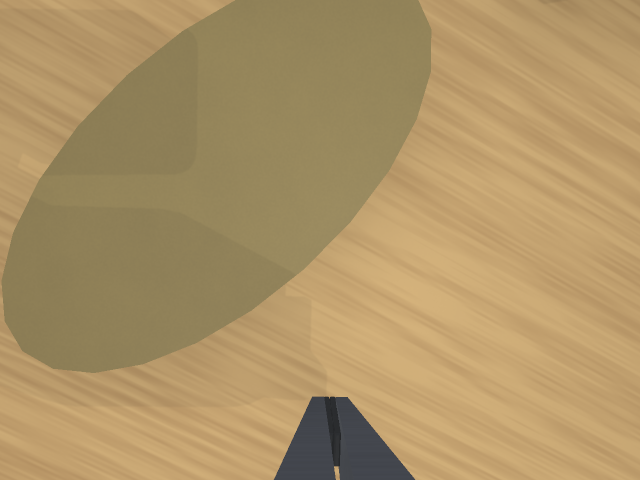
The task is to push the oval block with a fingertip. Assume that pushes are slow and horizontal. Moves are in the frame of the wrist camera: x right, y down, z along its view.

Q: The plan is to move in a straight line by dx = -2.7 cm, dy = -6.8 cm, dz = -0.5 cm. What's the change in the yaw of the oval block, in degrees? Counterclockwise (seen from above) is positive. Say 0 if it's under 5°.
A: 0

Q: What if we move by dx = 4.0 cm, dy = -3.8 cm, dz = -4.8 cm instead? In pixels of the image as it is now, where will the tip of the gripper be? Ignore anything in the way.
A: (523, 349)

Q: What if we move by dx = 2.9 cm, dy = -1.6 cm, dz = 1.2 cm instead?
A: (401, 353)
